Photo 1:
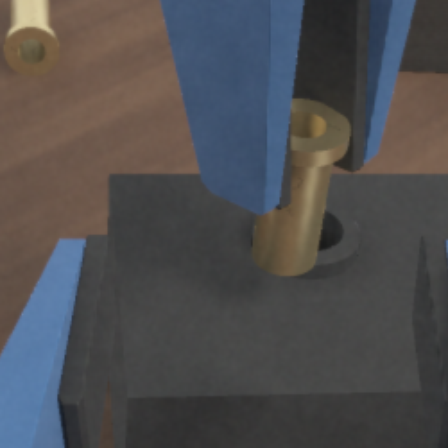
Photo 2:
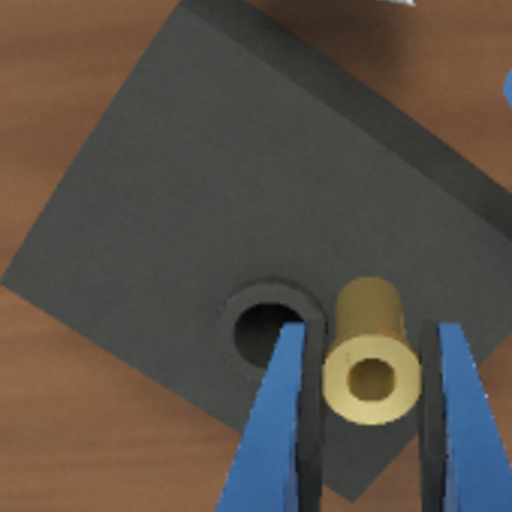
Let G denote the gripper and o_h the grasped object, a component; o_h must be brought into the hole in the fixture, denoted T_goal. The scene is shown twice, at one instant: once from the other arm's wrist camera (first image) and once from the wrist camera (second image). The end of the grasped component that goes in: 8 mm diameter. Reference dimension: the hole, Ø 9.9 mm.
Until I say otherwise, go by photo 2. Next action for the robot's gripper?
Shift the component 12.1 mm left and 7.9 mm to the far side. Then push it straight in.
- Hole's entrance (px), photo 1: [307, 227]
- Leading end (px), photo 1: [283, 255]
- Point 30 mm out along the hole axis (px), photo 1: [340, 23]
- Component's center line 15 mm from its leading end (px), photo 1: [299, 152]
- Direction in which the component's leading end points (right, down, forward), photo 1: [-0.08, 0.71, 0.70]
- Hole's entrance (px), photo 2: [270, 336]
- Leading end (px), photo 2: [369, 306]
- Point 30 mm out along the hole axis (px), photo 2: [252, 463]
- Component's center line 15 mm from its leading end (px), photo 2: [371, 364]
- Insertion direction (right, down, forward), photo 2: [0.02, -0.54, 0.84]
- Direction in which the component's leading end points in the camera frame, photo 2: [0.02, -0.54, 0.84]
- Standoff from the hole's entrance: 6.0 mm
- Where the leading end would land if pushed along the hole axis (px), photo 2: [368, 286]
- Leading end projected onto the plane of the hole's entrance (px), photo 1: [278, 292]
